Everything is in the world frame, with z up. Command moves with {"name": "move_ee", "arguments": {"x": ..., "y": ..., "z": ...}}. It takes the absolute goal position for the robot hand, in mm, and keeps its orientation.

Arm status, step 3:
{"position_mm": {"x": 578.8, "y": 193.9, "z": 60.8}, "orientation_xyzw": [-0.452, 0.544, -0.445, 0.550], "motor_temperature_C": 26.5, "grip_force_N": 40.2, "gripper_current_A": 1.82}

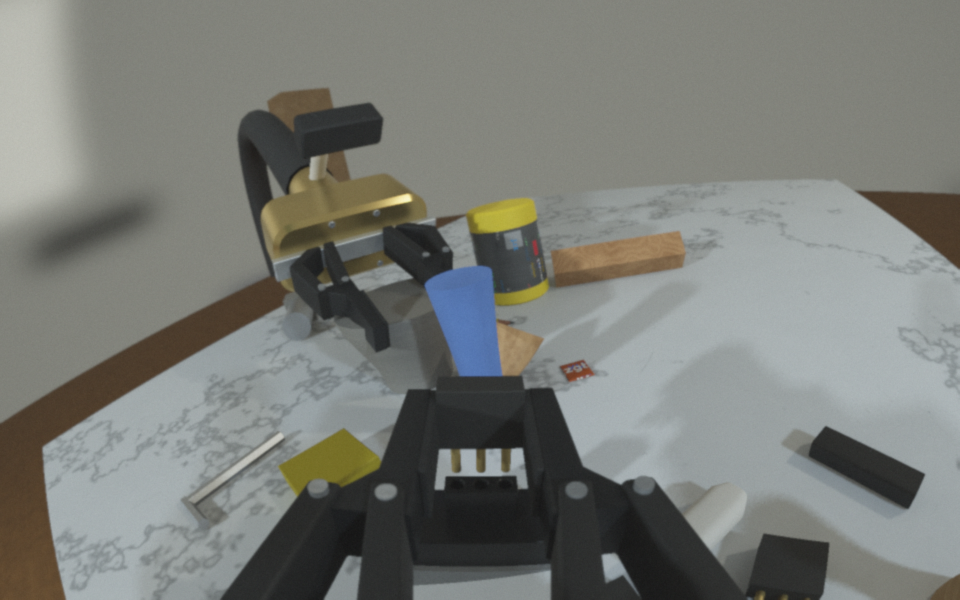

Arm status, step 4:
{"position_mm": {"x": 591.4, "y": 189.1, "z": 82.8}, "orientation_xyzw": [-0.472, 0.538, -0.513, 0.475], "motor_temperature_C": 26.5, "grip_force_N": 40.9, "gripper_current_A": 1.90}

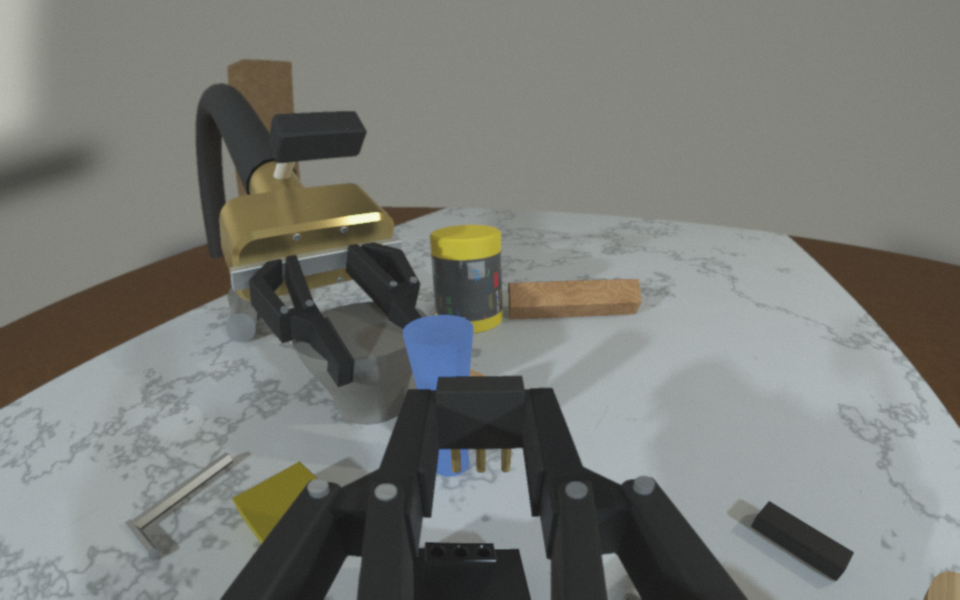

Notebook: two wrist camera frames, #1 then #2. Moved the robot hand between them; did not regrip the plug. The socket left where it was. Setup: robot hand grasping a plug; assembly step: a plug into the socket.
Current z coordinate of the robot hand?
82.8 mm
